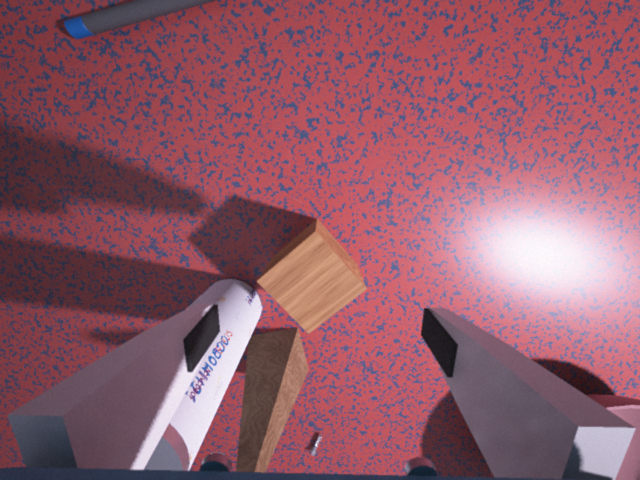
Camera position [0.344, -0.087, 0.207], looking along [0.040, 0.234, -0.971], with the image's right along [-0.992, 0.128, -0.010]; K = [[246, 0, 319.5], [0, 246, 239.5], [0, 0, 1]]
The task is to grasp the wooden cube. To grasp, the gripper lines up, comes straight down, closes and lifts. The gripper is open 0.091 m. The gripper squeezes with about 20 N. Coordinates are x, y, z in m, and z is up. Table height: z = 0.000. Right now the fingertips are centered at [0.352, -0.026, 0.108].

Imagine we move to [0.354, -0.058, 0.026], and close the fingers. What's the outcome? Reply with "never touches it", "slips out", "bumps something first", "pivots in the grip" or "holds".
slips out

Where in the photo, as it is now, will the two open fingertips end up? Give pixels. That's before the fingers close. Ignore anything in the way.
[252, 219] and [375, 221]

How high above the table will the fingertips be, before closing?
0.026 m
